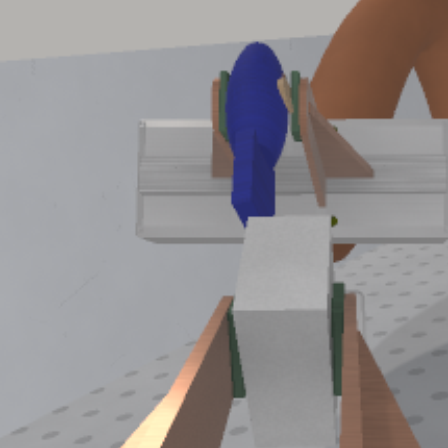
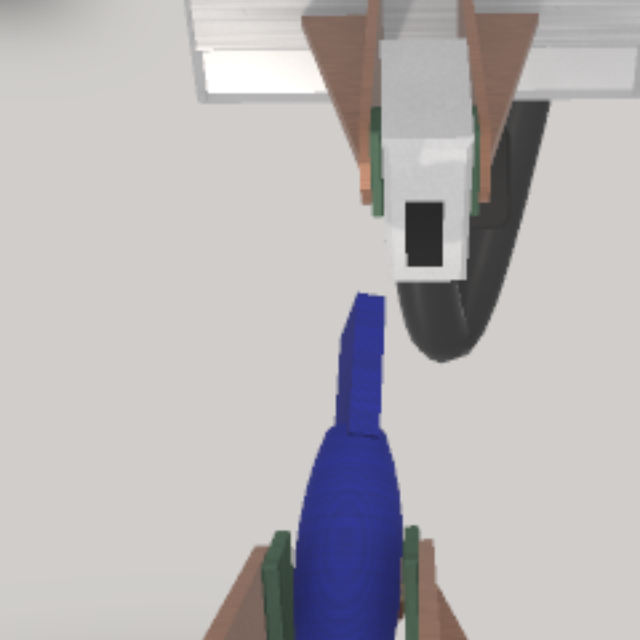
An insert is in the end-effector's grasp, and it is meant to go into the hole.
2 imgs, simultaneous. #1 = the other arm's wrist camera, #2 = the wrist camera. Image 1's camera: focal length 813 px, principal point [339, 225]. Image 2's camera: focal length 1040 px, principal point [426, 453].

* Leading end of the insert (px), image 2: [362, 316]

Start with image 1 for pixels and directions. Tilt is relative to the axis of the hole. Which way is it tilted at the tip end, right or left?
right

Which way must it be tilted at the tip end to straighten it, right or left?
left
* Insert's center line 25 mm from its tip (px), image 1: [255, 155]

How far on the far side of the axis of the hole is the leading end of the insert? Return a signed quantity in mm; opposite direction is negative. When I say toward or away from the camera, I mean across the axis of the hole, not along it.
10
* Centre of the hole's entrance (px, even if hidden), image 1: [292, 269]
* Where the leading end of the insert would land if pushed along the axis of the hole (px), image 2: [362, 207]

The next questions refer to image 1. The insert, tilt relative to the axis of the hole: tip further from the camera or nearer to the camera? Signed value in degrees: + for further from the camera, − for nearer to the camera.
8

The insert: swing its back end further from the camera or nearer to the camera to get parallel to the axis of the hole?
Further

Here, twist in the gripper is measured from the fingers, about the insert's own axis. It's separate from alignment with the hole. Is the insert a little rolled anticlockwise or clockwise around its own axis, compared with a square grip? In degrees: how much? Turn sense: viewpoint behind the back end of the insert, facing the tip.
Clockwise, 15 deg
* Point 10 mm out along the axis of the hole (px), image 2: [425, 274]
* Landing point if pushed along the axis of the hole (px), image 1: [241, 297]
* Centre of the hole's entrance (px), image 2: [424, 235]
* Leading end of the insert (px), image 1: [253, 223]
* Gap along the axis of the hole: 26 mm

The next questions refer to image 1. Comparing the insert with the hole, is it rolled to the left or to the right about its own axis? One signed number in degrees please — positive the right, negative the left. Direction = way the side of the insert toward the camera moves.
-14

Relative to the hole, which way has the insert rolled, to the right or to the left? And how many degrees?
Left, 14 deg
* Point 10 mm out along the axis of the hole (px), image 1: [295, 239]
